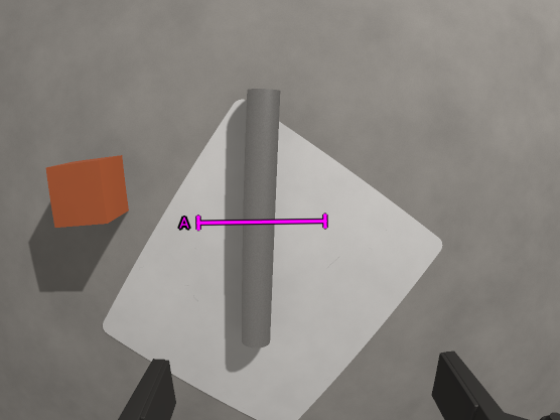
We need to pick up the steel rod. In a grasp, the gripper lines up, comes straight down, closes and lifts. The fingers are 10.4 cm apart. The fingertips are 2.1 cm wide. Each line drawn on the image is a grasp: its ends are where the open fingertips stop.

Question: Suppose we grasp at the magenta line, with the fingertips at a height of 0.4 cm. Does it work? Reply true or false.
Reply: true
